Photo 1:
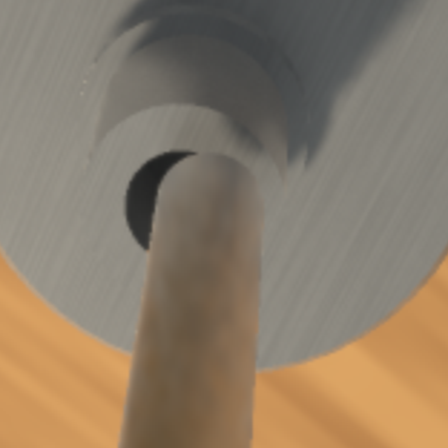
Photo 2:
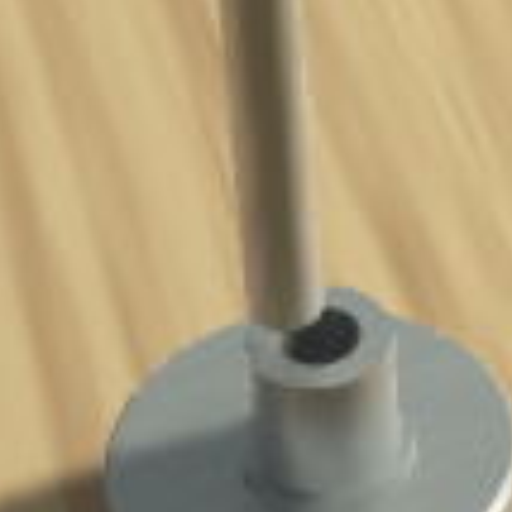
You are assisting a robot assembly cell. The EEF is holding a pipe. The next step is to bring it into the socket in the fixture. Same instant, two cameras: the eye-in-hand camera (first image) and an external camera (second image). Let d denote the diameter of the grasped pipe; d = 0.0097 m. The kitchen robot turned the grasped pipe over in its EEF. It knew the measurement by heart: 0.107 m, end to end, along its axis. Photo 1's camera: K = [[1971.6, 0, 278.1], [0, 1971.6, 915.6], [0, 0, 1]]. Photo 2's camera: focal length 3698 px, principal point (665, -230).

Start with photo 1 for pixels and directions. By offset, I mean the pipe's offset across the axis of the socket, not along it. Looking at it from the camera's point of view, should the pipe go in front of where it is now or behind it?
behind
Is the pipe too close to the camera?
Yes.
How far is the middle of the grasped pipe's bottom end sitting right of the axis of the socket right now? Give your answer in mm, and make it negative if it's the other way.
2.5
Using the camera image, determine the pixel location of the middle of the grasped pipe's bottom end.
(210, 206)
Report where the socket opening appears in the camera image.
(182, 209)
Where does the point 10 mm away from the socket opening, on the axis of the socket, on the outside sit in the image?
(177, 253)
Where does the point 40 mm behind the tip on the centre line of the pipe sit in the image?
(187, 420)
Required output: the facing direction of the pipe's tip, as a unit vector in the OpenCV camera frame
[0.02, -0.67, 0.74]
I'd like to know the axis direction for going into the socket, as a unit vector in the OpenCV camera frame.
[0.02, -0.67, 0.74]
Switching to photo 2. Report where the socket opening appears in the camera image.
(318, 335)
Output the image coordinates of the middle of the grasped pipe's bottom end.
(284, 305)
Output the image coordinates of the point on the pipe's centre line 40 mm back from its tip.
(264, 61)
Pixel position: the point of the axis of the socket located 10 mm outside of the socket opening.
(314, 277)
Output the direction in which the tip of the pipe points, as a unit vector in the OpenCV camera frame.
[0.00, 0.82, 0.57]
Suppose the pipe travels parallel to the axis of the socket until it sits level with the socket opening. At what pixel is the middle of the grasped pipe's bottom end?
(287, 340)
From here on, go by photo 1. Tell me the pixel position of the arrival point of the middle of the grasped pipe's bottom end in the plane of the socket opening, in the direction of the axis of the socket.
(213, 180)
